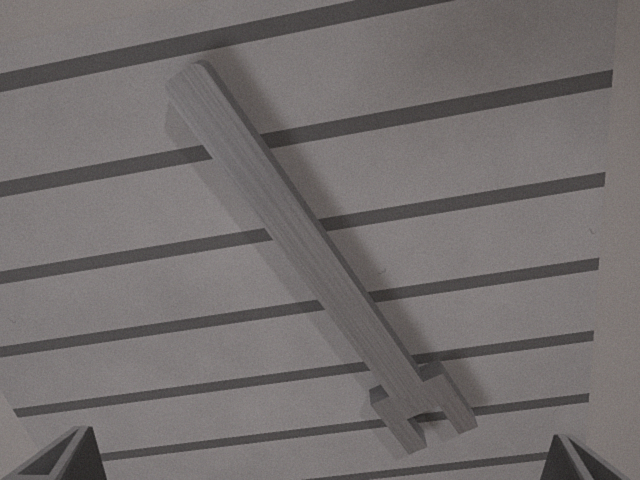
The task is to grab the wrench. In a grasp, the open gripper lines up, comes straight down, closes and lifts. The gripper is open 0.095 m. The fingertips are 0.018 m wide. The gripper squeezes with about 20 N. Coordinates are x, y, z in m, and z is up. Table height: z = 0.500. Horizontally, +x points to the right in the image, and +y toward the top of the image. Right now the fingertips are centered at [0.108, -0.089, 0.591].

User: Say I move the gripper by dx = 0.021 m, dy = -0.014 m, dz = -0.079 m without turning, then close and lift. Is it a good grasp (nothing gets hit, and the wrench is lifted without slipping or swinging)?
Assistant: No

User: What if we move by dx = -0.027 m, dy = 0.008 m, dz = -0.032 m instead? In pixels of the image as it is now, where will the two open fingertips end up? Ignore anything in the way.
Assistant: [39, 333] and [399, 338]

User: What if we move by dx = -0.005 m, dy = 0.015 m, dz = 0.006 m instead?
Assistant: [46, 424] and [544, 432]
